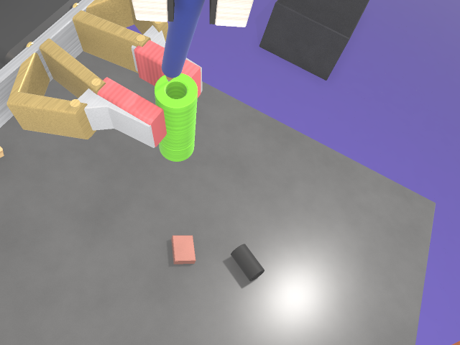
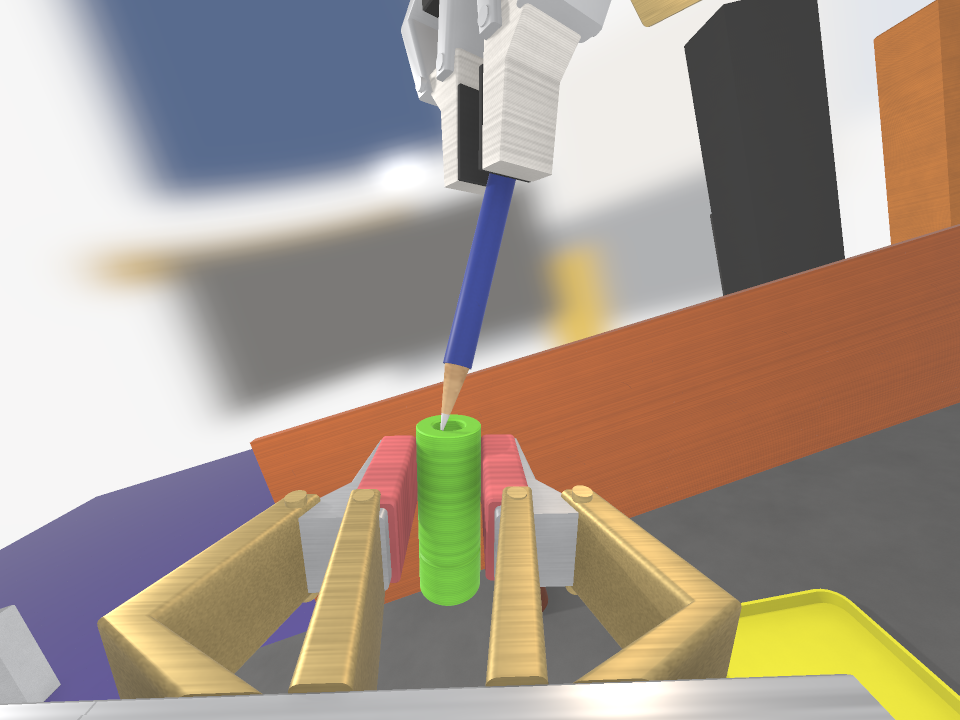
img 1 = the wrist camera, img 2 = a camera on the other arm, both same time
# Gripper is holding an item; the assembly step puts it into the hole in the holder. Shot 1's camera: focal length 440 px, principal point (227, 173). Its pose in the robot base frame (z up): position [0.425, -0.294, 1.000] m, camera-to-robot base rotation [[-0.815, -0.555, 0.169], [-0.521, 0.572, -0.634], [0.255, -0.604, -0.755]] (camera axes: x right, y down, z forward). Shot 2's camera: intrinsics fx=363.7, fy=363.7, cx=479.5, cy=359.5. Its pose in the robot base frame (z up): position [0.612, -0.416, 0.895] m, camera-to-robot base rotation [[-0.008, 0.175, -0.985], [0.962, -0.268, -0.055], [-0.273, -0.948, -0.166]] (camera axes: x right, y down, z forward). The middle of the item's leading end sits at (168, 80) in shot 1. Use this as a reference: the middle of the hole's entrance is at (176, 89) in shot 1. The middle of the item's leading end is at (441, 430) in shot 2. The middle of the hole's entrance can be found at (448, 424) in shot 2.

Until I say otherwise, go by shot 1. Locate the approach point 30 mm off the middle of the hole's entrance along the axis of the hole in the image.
(175, 46)
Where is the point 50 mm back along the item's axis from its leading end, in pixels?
(178, 42)
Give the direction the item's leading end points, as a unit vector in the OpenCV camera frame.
[-0.20, 0.08, 0.98]
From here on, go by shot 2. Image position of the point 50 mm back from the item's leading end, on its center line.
(479, 274)
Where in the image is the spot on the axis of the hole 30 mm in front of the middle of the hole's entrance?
(447, 329)
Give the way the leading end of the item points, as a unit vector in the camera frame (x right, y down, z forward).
[-0.23, 0.97, -0.12]
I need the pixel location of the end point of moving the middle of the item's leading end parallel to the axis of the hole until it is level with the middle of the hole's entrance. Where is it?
(441, 431)
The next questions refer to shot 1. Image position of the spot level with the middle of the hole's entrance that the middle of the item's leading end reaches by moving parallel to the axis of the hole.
(168, 81)
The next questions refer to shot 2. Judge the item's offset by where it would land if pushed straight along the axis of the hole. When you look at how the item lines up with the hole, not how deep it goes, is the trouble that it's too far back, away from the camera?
No
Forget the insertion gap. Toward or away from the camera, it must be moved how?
Away from the camera
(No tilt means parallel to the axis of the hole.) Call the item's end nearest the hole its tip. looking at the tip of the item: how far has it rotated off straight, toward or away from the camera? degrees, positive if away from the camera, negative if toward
-16°
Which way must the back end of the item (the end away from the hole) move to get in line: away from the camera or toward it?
Toward it
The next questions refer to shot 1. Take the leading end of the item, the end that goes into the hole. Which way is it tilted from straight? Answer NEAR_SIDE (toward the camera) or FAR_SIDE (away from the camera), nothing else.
FAR_SIDE
